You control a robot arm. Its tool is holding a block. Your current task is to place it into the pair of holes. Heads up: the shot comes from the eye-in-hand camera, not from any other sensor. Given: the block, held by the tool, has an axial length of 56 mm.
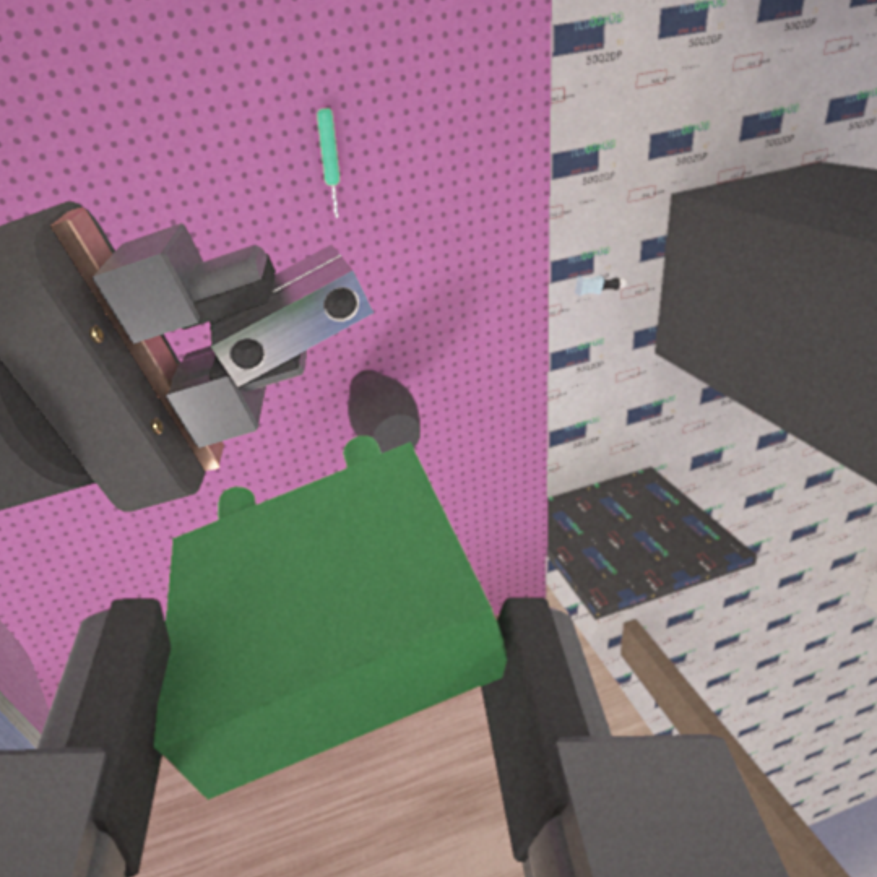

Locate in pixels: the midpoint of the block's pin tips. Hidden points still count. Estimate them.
(298, 474)
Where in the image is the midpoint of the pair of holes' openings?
(294, 329)
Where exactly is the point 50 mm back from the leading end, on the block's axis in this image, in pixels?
(337, 673)
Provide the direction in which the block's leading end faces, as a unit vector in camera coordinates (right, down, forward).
[-0.22, -0.47, 0.85]
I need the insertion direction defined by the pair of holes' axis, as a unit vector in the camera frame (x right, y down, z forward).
[-0.25, -0.44, 0.86]
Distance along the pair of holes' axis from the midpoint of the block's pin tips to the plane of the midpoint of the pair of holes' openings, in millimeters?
45.2 mm
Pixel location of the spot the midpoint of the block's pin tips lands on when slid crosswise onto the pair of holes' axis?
(326, 407)
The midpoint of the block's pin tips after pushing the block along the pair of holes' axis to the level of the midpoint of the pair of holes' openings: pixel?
(274, 383)
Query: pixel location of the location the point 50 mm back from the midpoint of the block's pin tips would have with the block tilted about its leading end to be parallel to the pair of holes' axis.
(349, 663)
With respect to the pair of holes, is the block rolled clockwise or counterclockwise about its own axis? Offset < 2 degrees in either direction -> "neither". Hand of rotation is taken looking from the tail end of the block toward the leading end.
clockwise
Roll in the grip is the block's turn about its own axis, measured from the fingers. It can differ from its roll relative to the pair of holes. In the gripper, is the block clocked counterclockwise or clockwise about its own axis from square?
counterclockwise
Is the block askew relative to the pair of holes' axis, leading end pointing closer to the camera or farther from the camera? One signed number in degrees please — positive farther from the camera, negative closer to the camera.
-1
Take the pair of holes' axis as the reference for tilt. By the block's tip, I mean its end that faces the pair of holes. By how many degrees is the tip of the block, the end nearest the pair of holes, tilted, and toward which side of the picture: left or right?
3° to the right
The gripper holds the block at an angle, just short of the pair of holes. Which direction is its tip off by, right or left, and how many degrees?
Right, 3 degrees
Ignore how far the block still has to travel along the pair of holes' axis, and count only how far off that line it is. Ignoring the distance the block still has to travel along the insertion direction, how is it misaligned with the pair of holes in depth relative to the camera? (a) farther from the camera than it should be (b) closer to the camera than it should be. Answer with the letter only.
a
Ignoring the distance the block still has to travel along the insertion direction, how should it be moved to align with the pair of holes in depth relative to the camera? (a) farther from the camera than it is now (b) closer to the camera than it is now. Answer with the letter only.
b
